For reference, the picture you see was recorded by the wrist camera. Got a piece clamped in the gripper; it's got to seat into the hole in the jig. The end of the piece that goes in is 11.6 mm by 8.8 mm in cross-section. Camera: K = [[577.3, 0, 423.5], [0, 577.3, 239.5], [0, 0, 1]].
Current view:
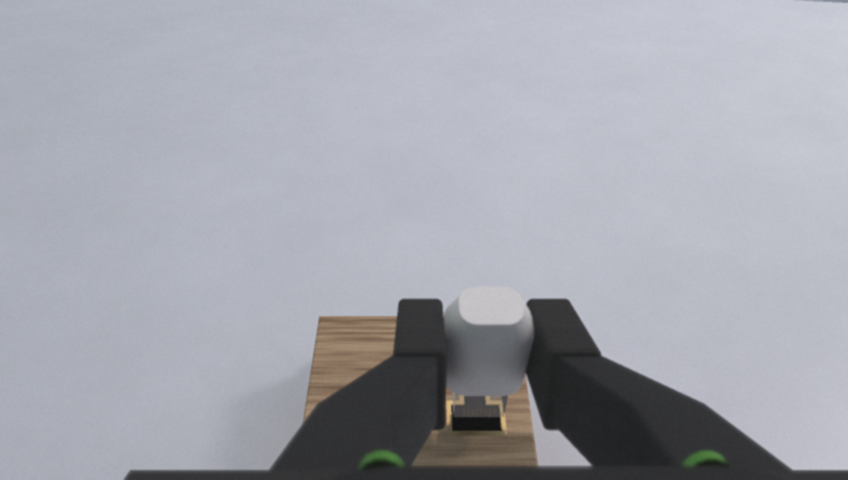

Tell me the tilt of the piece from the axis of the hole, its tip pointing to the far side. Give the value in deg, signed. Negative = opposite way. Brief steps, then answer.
Tip at (477, 404)
30 mm back along its center line: (487, 330)
If it were straight, that would be at (487, 330)
The difference has a component of 0.1 px to the near side
At about 4.16 px/mm, that's 0.1 / 4.16 = 0.0 mm
Its rear end leans asin(0.0 / 30) = 0° that way
So: 0

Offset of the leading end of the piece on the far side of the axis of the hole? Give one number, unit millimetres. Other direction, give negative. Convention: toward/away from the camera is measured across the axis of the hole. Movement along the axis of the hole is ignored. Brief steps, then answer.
Tip at (477, 404), hole at (476, 417)
Gap along the axis ≈ 6.8 mm
Pushed straight in, it lands at (475, 417)
Its miss has a component of 0.4 px to the near side
Scale that way ≈ 3.8 px/mm
Offset = 0.4 / 3.8 = 0.1 mm
So: -0.1
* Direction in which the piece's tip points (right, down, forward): [0.00, 0.69, 0.72]
